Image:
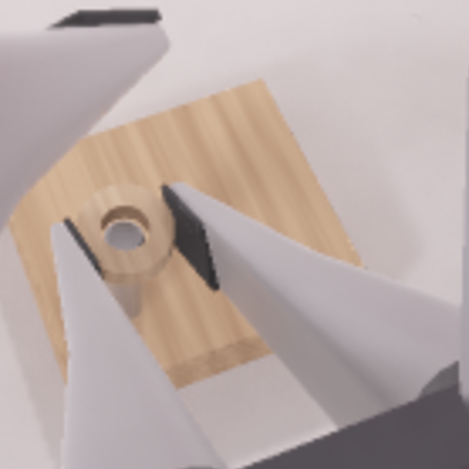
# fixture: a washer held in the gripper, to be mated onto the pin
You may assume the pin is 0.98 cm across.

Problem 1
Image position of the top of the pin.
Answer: [124, 237]

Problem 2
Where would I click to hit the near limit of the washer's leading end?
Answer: [125, 286]

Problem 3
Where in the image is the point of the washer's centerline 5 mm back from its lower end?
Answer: [125, 230]

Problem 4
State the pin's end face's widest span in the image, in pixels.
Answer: 35 px

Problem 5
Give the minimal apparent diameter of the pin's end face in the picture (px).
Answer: 32 px

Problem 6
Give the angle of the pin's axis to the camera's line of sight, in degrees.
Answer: 27°

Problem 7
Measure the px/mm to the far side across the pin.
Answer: 3.9

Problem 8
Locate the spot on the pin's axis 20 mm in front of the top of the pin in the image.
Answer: [124, 196]

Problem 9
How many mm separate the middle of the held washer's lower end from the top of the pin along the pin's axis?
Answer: 0.2 mm

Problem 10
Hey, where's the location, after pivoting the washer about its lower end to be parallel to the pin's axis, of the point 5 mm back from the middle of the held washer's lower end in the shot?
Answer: [125, 230]

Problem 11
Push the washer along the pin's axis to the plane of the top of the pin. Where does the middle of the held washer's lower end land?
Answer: [125, 240]

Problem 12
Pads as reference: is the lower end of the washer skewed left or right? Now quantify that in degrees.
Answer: Hard to tell from this view: probably between 5° left and 25° right. A closer look or another angle would help.

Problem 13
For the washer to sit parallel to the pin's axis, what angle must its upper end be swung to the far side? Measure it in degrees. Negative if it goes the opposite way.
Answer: 0

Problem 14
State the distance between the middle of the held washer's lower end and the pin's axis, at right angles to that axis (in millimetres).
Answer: 0.8 mm
